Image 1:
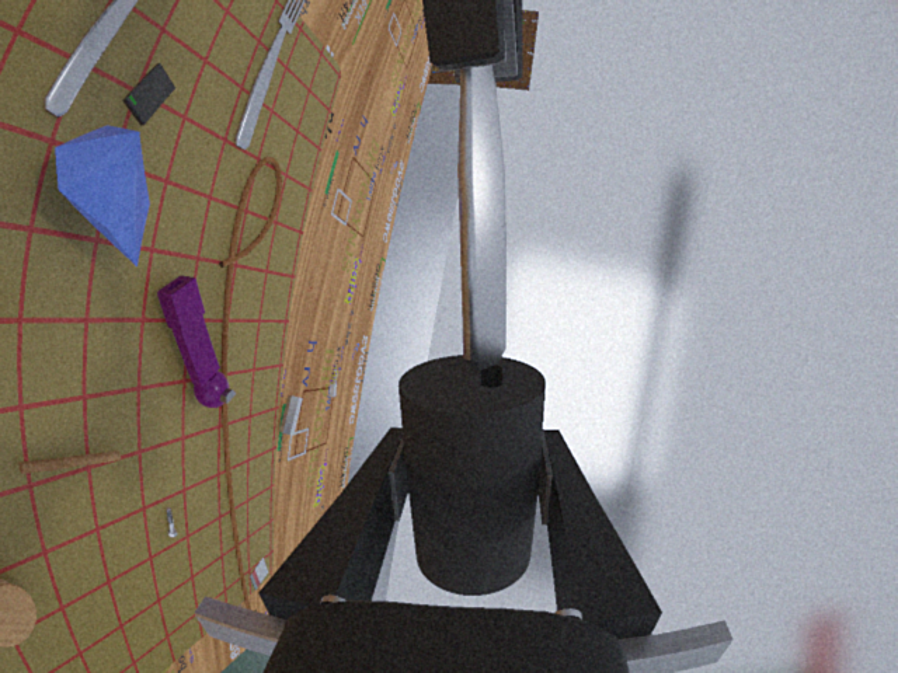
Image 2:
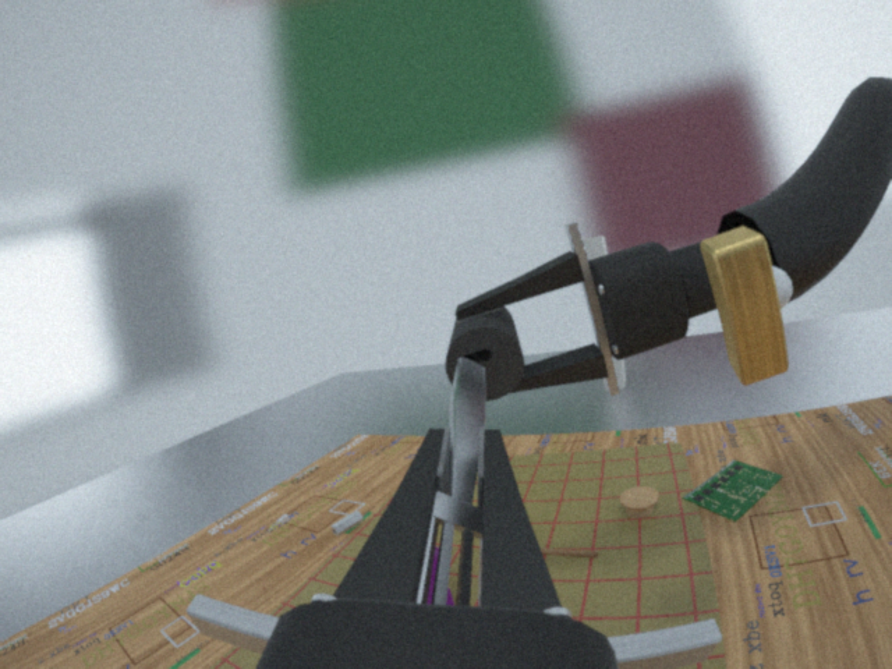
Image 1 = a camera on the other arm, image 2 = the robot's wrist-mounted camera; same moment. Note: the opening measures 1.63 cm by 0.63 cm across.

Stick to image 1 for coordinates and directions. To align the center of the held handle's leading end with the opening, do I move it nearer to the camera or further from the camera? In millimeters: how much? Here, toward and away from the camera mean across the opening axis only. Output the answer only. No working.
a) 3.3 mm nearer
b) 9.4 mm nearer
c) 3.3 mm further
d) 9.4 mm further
a
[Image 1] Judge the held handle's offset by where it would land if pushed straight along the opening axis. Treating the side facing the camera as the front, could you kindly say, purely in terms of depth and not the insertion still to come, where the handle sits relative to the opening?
Behind it
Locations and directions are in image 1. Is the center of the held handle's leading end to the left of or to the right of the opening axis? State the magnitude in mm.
1.7 mm left
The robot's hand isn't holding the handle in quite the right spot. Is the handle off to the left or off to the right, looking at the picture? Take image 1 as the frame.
It's off to the left.
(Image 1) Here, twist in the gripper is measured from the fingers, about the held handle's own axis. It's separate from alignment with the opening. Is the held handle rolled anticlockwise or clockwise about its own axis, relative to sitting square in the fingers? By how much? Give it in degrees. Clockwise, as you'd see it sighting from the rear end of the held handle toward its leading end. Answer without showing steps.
26° clockwise
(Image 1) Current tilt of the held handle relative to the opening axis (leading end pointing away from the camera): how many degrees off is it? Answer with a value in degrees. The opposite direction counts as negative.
0
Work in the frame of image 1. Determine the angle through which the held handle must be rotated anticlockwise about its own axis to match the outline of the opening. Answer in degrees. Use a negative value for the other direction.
45
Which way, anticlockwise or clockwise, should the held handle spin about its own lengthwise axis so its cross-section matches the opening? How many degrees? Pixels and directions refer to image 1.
45° anticlockwise
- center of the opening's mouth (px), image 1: [491, 375]
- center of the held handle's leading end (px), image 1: [485, 365]
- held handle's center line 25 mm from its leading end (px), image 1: [484, 278]
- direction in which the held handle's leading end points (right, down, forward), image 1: [0.03, 0.95, 0.30]
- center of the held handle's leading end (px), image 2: [471, 363]
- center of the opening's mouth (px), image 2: [476, 357]
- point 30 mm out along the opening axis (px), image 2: [475, 381]
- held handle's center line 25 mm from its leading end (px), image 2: [469, 383]
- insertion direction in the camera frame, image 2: [0.09, -0.29, 0.95]
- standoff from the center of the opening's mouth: 1.6 mm
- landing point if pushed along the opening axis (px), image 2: [471, 362]
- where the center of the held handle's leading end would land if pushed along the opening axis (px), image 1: [485, 371]
